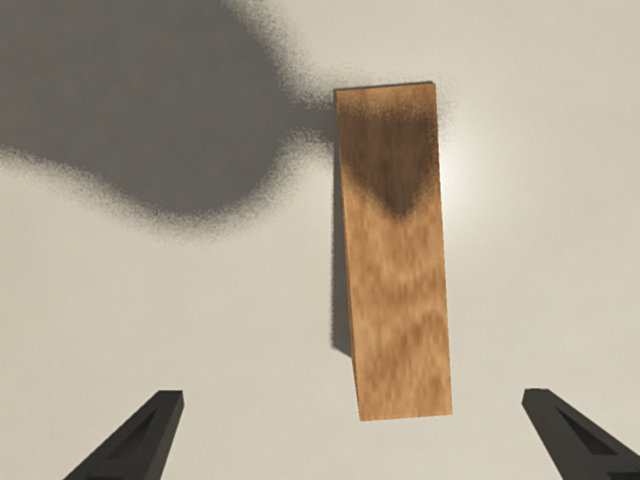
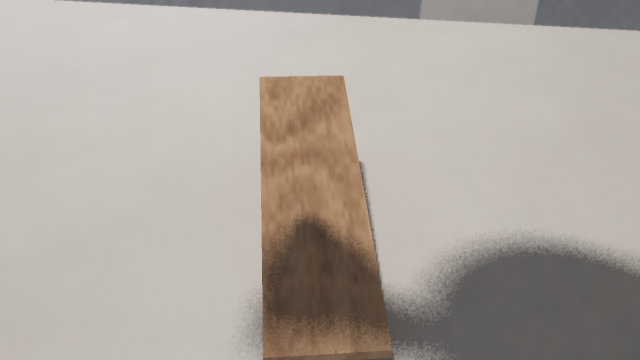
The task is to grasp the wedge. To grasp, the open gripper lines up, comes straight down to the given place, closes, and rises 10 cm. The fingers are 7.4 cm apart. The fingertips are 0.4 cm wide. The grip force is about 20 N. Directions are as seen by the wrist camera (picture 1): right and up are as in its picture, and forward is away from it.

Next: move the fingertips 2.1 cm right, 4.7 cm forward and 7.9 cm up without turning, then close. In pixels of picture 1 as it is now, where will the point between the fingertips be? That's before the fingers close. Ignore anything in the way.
[408, 101]

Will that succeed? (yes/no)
no
